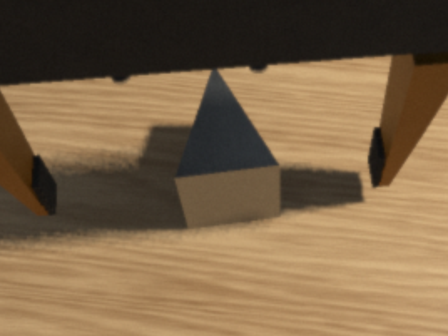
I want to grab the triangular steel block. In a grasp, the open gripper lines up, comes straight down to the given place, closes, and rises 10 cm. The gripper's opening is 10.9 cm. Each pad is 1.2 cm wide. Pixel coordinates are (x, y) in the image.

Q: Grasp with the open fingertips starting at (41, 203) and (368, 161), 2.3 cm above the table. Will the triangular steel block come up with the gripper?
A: Yes
